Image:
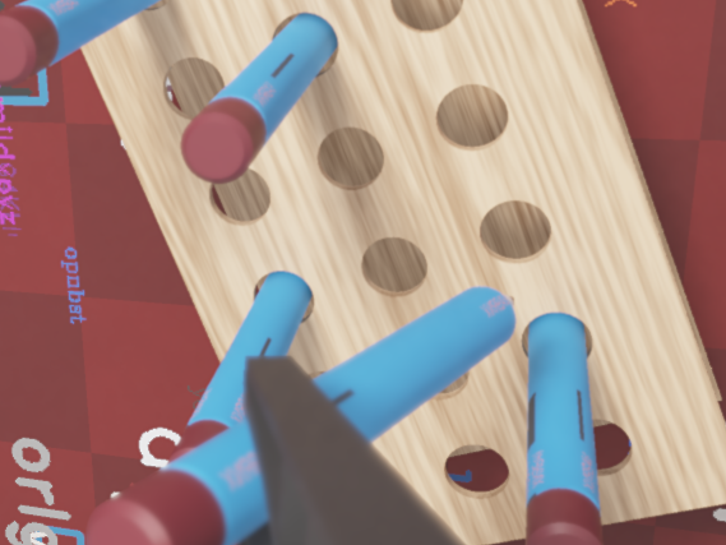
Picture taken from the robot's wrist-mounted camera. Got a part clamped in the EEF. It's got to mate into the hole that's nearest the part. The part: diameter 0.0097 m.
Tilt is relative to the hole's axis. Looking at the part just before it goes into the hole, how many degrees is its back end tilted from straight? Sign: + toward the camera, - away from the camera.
+9°
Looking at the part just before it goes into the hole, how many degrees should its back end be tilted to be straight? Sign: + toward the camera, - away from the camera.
-9°
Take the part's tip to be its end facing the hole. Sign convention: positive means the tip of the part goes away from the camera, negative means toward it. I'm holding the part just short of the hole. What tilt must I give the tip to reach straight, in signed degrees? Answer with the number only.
-9
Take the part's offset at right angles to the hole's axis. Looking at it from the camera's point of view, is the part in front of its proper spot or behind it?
behind
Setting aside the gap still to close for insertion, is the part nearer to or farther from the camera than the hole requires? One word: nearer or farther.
farther
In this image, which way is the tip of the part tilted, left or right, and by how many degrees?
Right, 17 degrees
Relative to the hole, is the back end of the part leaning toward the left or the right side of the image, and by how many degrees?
Toward the left side, 17 degrees
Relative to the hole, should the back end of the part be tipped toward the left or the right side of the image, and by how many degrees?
Toward the right side, 17 degrees
